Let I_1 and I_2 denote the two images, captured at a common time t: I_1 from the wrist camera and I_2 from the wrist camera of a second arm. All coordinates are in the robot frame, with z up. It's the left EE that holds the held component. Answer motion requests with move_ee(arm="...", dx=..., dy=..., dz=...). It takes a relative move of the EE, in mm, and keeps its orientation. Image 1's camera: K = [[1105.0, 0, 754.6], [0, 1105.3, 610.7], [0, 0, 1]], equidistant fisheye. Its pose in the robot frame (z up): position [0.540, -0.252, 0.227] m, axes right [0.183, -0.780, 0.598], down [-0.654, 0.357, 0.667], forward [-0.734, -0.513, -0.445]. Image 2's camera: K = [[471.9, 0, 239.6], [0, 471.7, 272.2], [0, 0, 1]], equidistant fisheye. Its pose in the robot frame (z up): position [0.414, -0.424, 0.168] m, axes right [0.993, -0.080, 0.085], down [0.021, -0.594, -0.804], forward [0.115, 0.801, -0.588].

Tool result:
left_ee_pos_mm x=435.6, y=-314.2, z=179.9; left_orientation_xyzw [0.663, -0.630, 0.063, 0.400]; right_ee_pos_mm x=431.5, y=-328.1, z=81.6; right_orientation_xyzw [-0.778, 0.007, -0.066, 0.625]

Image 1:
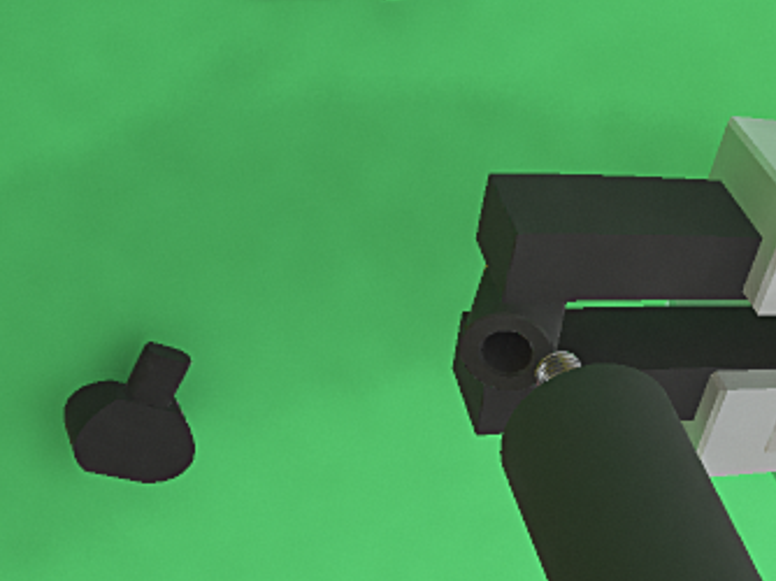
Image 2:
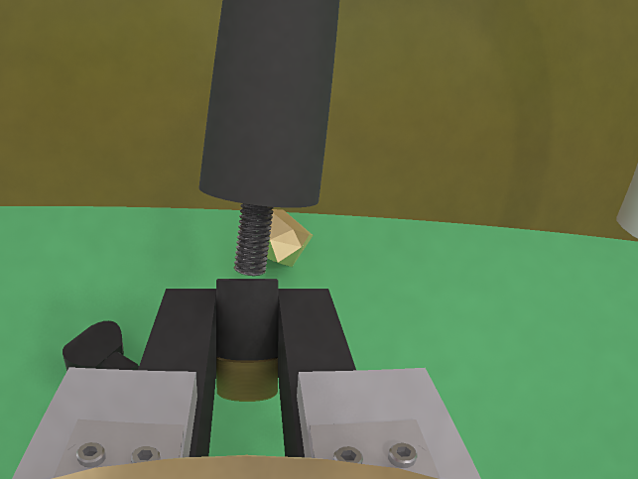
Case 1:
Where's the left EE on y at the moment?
-314.2
